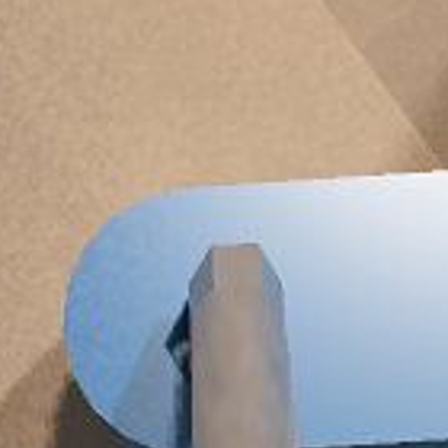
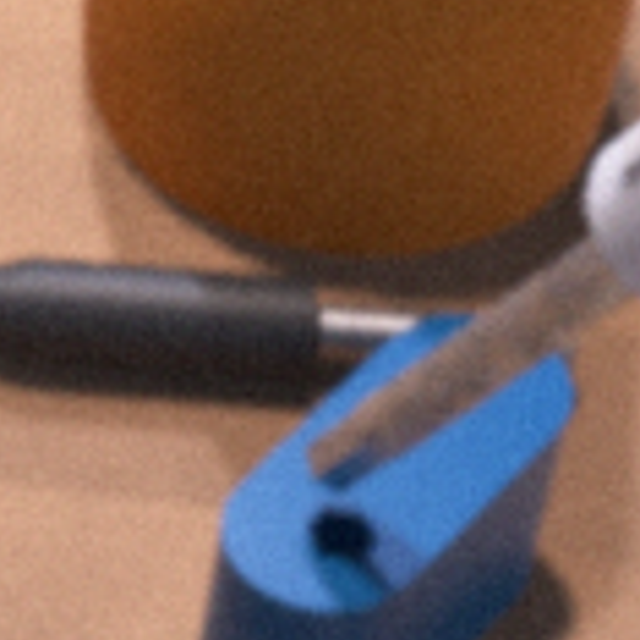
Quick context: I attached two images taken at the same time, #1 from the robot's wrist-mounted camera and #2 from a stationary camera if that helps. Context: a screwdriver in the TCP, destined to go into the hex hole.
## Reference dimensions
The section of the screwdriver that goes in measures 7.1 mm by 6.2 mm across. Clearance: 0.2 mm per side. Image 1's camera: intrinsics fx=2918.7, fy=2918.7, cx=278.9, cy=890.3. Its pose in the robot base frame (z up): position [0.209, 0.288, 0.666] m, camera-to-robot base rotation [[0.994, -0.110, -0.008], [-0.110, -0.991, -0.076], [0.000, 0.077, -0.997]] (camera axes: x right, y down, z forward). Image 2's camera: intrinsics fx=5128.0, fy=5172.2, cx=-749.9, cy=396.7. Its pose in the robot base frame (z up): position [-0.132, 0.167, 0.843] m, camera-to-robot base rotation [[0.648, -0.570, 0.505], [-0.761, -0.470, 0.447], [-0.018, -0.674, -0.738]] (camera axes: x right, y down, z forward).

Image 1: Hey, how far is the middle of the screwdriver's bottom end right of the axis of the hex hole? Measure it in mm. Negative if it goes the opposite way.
1.8
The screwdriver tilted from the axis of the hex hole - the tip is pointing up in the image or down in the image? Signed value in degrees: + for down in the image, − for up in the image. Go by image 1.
-28
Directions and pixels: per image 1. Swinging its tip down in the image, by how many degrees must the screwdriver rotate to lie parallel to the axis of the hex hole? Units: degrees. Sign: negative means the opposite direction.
28
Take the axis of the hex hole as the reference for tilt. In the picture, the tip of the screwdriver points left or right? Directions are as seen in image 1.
left
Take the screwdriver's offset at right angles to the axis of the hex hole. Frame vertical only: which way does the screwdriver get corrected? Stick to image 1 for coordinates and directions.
Toward the bottom
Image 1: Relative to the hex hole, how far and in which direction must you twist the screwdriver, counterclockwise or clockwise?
Twist it 4° counterclockwise.
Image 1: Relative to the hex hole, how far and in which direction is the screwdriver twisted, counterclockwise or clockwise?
It's twisted 4° clockwise.
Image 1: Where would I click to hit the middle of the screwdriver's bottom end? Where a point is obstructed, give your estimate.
(235, 280)
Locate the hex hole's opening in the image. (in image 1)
(213, 342)
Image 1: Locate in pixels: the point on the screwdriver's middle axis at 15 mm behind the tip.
(239, 354)
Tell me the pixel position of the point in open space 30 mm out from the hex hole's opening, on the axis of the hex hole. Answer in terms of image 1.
(204, 294)
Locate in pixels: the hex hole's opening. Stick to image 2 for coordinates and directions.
(341, 534)
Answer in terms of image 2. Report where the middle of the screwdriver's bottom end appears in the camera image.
(331, 464)
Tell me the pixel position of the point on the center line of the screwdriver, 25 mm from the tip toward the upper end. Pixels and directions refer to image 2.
(458, 375)
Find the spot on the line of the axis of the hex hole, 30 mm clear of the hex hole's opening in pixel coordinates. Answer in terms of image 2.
(383, 338)
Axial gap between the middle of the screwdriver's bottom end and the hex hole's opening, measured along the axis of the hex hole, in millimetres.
6.5 mm
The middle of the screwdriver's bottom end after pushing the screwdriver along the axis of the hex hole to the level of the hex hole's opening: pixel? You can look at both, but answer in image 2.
(322, 505)
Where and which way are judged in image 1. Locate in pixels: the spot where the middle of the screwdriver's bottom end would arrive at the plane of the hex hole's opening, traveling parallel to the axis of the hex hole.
(236, 291)
